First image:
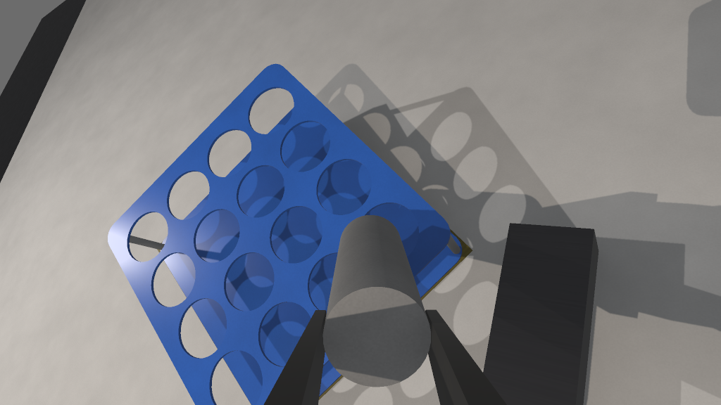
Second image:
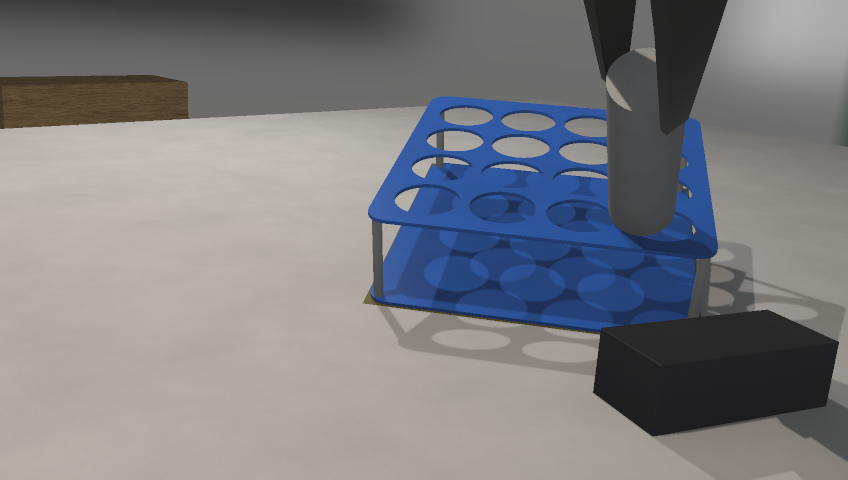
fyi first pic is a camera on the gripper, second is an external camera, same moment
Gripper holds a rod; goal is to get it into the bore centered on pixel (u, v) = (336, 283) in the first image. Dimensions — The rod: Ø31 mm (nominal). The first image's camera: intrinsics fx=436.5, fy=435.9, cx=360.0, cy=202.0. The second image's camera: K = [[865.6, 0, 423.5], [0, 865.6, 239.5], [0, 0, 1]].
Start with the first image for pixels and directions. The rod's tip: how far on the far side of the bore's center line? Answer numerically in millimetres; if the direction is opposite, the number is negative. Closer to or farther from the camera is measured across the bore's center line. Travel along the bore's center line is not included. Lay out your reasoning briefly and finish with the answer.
The first image: tip at (370, 244), bore at (336, 283)
The second image: tip at (641, 207), bore at (580, 215)
Let g be the gap along the axis, d the offset away from the first image's camera, and s the offset downward in the first image
s ≈ -25.0 mm
In the first image it looks -11.3 mm out along the axis: 0.4 g + 0.91 d + 0.12 s = -11.3
In the second image it looks 6.8 mm out along the axis: 0.88 g + 0.43 d - 0.19 s = 6.8
Solving: g = 8.6 mm, d = -12.9 mm
=> -12.9
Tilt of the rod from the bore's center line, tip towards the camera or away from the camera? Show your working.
Tip at (370, 244)
50 mm back along its center line: (372, 280)
If it were straight, that would be at (331, 221)
The difference has a component of 53.0 px towards the camera
At about 2.32 px/mm, that's 53.0 / 2.32 = 22.8 mm
Its back end leans asin(22.8 / 50) = 27° that way, so its tip points away from the camera
=> Away
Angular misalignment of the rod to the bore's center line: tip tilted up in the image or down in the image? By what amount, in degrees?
Up, 17 degrees
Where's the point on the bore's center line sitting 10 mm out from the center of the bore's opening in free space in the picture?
(328, 281)
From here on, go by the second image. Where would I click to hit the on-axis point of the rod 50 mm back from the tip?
(644, 148)
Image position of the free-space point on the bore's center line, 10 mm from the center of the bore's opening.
(582, 197)
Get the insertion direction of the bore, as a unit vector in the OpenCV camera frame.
[-0.01, 0.86, 0.50]
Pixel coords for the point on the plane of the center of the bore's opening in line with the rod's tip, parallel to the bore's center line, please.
(639, 223)
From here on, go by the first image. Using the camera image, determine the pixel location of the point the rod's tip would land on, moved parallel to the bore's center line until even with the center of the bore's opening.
(375, 248)
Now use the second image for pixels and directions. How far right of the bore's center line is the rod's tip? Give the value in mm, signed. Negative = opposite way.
28.1
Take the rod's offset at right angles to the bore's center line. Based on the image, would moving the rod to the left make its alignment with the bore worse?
No
